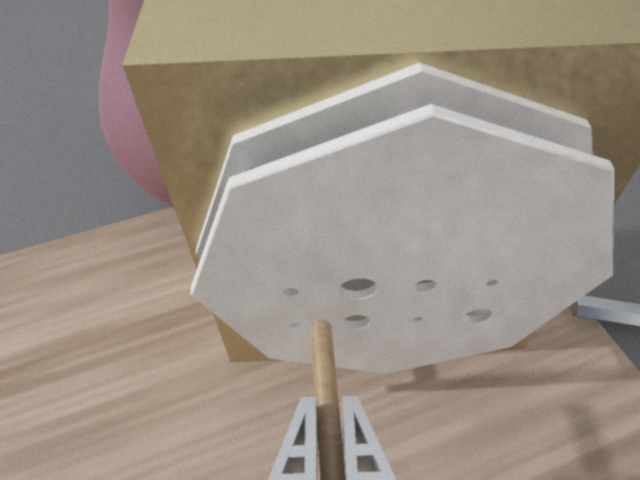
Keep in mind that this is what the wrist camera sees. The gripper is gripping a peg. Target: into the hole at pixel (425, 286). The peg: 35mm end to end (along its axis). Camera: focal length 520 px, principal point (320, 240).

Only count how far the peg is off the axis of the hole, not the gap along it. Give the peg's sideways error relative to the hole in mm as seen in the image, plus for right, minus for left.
-25.2 mm
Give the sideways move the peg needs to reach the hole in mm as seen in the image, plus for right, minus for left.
+25.2 mm
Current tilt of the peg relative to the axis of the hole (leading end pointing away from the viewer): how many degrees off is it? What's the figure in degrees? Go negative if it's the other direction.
-3
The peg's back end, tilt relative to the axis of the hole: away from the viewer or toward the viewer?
Away
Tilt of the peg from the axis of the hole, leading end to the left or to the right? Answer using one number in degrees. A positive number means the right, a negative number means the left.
-1
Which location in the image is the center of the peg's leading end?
(320, 323)
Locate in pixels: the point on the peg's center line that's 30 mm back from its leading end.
(331, 461)
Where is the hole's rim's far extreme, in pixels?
(425, 292)
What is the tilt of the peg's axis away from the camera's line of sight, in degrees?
63°
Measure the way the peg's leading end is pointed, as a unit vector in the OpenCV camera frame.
[-0.07, -0.81, 0.58]
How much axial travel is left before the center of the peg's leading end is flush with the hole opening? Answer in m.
0.0077 m
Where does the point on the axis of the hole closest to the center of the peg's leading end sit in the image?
(431, 314)
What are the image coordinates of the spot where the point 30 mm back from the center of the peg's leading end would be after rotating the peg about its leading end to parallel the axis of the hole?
(326, 459)
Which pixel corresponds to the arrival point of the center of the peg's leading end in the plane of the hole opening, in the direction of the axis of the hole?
(319, 294)
